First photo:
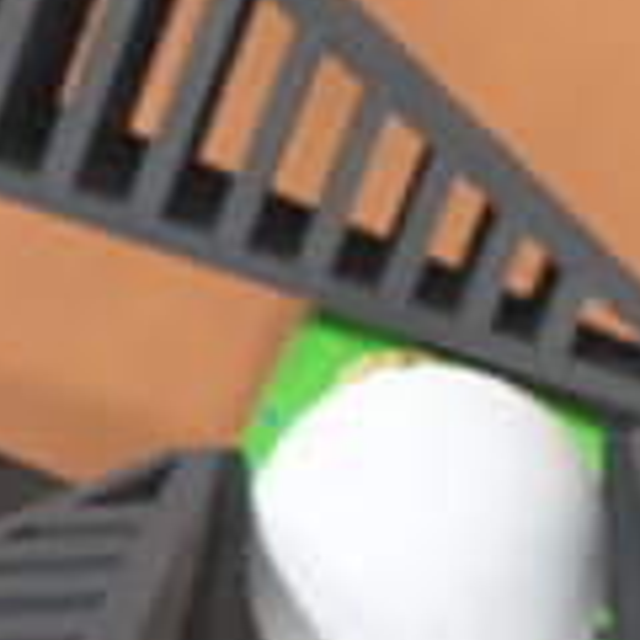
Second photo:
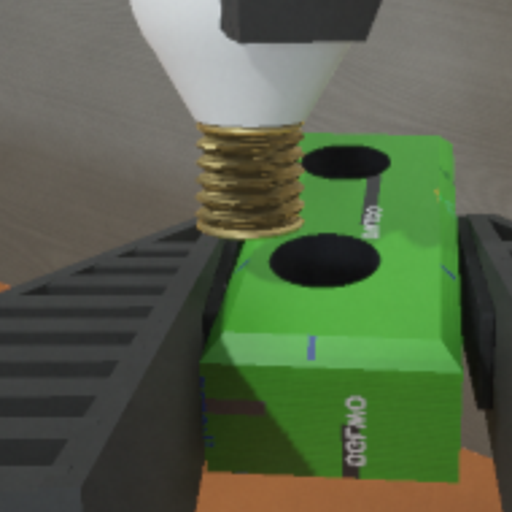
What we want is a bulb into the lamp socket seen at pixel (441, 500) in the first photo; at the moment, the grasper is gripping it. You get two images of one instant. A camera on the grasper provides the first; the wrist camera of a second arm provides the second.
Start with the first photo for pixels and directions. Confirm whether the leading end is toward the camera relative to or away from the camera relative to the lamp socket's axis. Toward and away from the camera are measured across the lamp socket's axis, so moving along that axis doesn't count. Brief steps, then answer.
The first photo: leading end at x=394, y=414, lamp socket at x=441, y=500
The second photo: leading end at x=250, y=226, lamp socket at x=325, y=259
Let g be the gap along the axis, d the offset away from the first photo's camera, and s the offset to the right in the first photo
s ≈ -6.1 mm
In the first photo it looks -5.9 mm out along the axis: 0.31 g + 0.95 d + 0.05 s = -5.9
In the second photo it looks 3.7 mm out along the axis: 0.88 g + 0.02 d + 0.48 s = 3.7
Solving: g = 7.7 mm, d = -8.4 mm
Final answer: toward
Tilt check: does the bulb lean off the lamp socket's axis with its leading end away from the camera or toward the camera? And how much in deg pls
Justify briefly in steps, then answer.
Leading end at x=394, y=414
30 mm back along its center line: x=433, y=569
If it were straight, that would be at x=349, y=529
The difference has a component of 15.4 px away from the camera
At about 13.95 px/mm, that's 15.4 / 13.95 = 1.1 mm
Its back end leans asin(1.1 / 30) = 2° that way, so its leading end points toward the camera
Final answer: toward, 2°
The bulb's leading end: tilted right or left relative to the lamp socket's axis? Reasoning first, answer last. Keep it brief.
Leading end at x=394, y=414
30 mm back along its center line: x=433, y=569
If it were straight, that would be at x=349, y=529
The difference has a component of 92.2 px right
At about 14.59 px/mm, that's 92.2 / 14.59 = 6.3 mm
Its back end leans asin(6.3 / 30) = 12° that way, so its leading end points left
Final answer: left
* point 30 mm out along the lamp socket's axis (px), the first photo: x=408, y=626
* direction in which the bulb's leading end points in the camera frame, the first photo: [-0.16, -0.26, 0.95]
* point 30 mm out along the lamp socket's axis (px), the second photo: x=321, y=13
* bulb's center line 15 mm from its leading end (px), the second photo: x=250, y=90
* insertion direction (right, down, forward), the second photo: [0.00, 0.94, 0.34]
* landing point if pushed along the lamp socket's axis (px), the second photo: x=252, y=289
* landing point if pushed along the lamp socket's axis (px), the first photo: x=404, y=391
